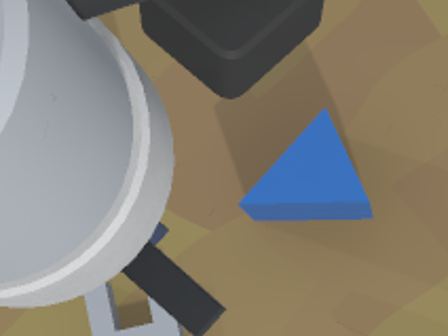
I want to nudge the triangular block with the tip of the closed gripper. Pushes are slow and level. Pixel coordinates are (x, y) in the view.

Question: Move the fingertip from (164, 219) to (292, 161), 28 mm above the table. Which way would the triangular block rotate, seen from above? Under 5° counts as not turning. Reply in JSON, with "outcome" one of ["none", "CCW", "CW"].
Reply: {"outcome": "none"}
